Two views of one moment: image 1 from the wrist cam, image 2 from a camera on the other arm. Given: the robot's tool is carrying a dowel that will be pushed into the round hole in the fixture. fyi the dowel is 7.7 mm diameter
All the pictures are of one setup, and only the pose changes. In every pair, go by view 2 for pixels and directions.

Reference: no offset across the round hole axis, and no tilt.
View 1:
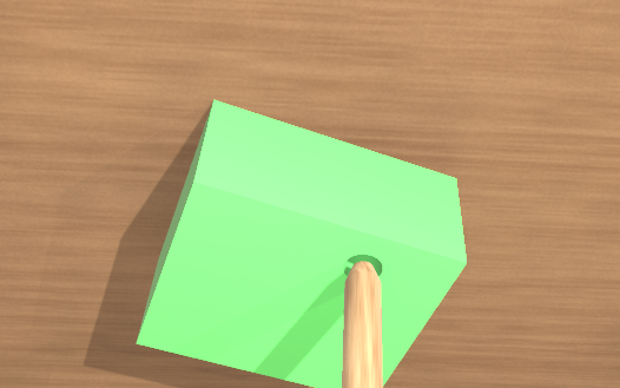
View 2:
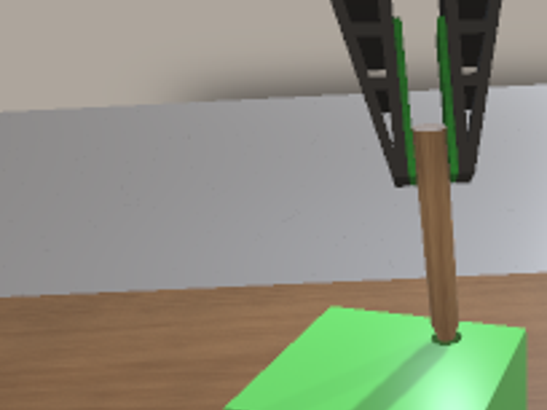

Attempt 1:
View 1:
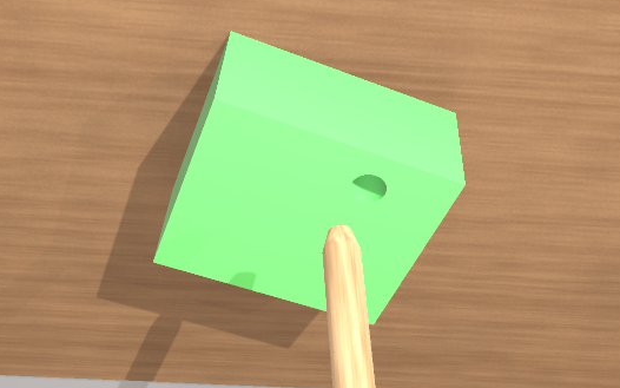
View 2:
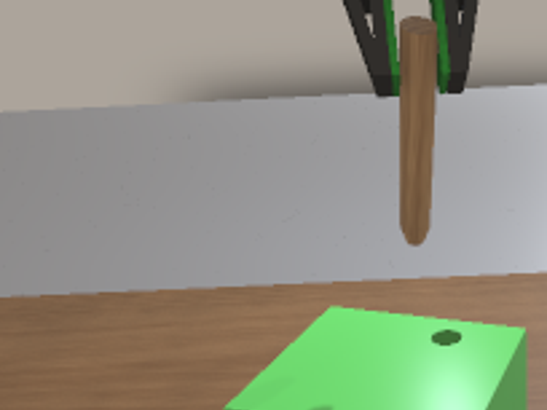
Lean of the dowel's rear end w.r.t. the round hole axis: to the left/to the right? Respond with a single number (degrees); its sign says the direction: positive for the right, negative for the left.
+6
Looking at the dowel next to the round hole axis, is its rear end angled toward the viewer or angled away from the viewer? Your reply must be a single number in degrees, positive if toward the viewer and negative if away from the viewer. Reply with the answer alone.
+19
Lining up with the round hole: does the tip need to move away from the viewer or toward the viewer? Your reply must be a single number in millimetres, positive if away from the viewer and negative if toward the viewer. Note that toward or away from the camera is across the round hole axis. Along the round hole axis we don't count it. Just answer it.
-9.6

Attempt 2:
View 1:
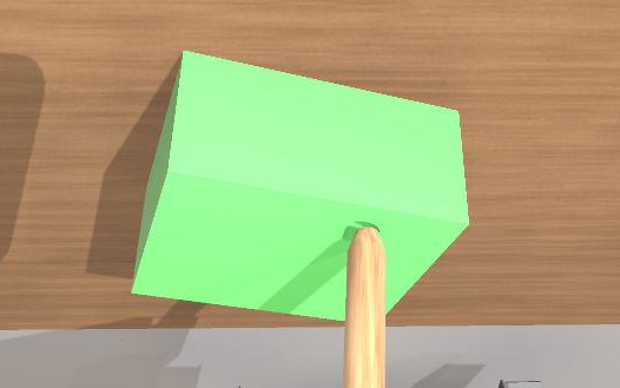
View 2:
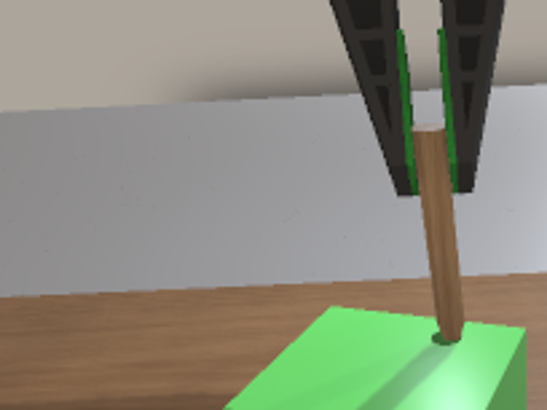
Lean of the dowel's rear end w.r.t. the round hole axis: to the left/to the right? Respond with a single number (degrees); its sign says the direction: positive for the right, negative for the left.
-2
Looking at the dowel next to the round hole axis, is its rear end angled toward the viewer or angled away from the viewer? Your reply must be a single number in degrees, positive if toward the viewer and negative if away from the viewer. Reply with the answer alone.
0
